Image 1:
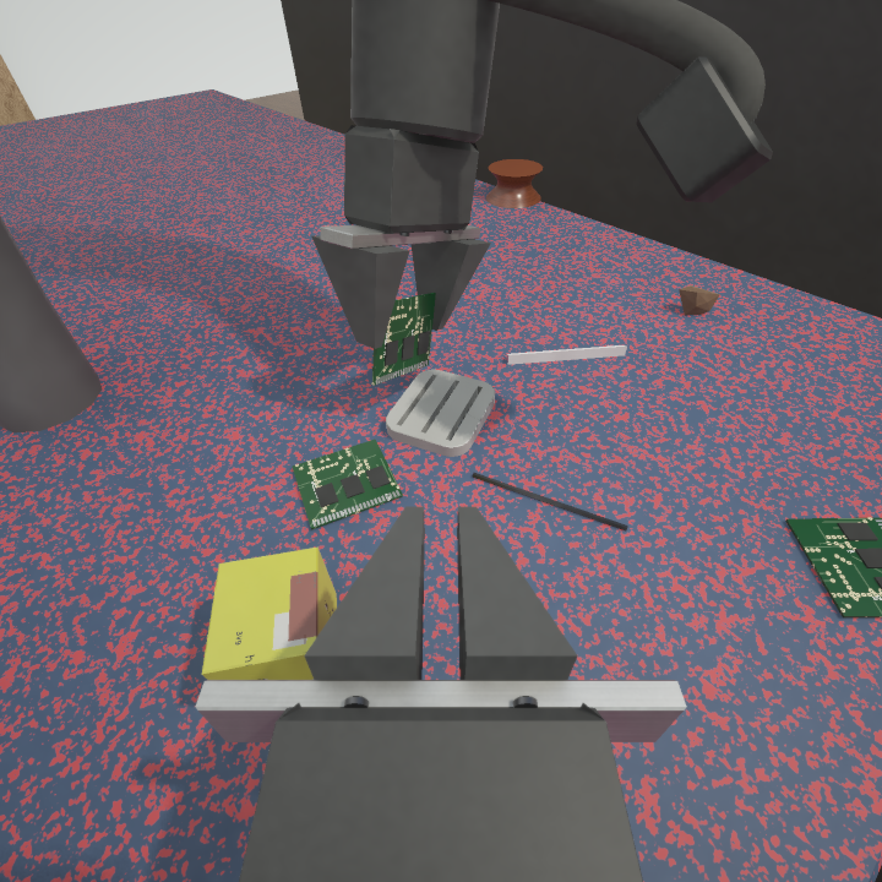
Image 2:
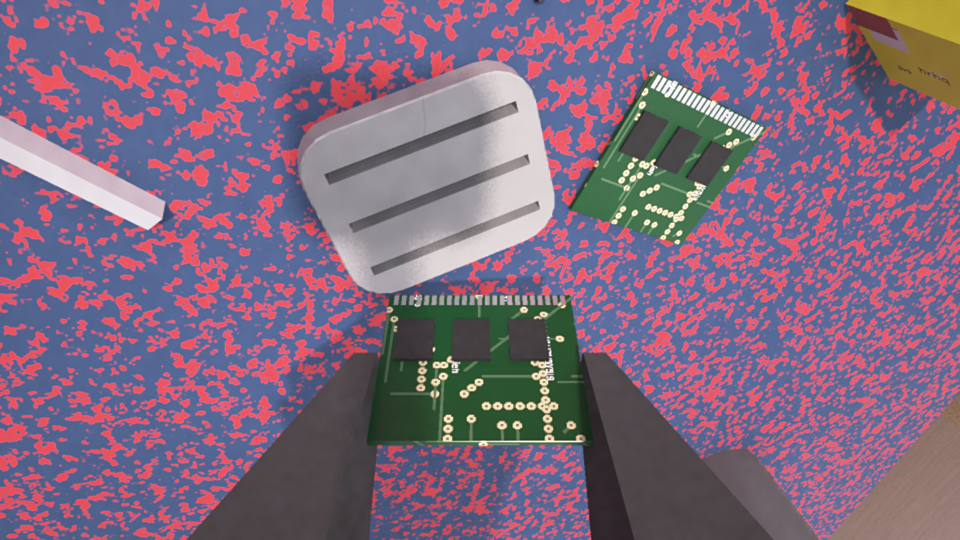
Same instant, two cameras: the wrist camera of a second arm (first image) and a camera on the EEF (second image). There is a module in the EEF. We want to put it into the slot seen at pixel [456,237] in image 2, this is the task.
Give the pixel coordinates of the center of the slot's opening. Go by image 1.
[417, 398]
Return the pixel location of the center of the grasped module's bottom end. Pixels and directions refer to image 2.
[480, 296]
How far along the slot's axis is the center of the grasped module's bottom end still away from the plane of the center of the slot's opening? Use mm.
15.3 mm
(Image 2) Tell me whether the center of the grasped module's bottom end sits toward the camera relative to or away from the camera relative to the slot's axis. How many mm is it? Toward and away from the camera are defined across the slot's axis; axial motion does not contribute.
away, 9.5 mm
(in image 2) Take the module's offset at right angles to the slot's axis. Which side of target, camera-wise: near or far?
Far.
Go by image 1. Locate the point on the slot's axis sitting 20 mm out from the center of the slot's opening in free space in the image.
[415, 372]
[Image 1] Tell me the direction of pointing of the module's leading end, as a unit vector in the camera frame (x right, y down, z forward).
[-0.11, 0.86, 0.50]
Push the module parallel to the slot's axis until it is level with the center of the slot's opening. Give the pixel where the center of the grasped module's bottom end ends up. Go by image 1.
[404, 394]
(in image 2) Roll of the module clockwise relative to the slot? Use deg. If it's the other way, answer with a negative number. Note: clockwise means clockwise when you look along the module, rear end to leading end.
14
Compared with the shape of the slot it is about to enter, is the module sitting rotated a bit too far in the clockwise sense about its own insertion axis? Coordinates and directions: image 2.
Yes
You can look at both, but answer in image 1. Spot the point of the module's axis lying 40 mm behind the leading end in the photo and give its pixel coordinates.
[406, 306]
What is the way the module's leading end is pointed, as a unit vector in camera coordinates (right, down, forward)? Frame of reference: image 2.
[0.00, -0.67, 0.75]
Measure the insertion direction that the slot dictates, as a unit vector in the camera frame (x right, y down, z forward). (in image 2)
[-0.29, -0.59, 0.75]
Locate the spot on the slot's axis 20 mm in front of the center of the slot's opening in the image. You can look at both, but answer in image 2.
[477, 281]
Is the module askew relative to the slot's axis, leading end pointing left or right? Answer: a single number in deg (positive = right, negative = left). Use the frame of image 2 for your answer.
17
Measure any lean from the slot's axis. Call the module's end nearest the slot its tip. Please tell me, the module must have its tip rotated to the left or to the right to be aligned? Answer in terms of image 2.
To the left.
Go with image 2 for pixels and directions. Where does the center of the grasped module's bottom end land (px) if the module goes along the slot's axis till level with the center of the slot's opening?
[464, 263]
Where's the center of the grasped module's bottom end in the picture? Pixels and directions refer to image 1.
[401, 374]
